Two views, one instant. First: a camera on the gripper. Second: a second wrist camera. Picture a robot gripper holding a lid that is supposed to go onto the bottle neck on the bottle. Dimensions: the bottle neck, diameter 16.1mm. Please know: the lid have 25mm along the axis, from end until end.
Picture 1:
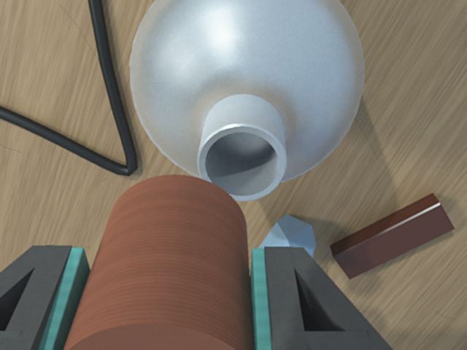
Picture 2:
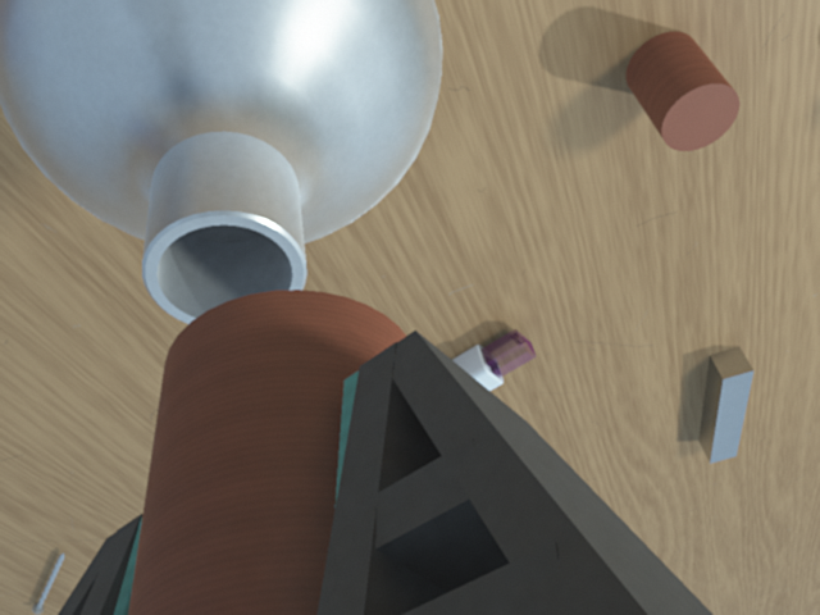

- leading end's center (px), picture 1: (178, 230)
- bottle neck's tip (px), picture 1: (241, 165)
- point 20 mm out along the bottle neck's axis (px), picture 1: (238, 236)
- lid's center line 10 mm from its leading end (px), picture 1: (171, 281)
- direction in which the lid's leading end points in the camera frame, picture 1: [-0.01, -0.54, 0.84]
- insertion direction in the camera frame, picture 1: [0.04, -0.52, 0.85]
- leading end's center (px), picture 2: (293, 375)
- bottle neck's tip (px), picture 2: (226, 276)
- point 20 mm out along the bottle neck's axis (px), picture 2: (225, 438)
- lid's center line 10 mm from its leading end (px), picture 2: (293, 485)
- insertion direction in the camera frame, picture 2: [-0.15, -0.70, 0.70]
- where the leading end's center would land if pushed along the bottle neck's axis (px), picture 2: (283, 224)
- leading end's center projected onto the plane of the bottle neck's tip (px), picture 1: (193, 164)
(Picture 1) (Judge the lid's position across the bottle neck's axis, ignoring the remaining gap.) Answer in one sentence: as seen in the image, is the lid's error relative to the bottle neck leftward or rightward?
Its error is leftward.
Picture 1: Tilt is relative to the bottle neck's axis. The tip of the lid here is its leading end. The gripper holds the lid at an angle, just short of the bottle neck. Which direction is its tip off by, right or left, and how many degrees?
Left, 3 degrees
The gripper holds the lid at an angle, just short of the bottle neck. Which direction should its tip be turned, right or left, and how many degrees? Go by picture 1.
Right, 3 degrees
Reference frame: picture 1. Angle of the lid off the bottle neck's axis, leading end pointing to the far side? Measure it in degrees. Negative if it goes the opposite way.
-1
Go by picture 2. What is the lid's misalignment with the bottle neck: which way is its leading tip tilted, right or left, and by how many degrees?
Right, 3 degrees
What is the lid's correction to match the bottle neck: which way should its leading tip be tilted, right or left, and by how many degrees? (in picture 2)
Left, 3 degrees
